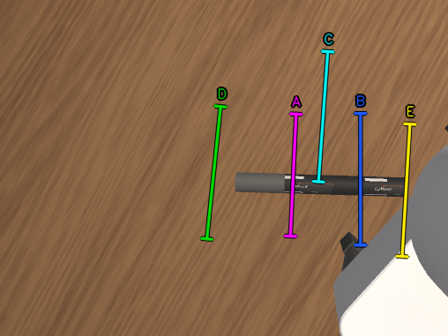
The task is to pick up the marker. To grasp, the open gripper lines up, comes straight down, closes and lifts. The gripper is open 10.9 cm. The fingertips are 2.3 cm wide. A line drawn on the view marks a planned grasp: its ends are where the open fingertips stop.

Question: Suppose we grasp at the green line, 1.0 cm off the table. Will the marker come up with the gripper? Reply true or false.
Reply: false
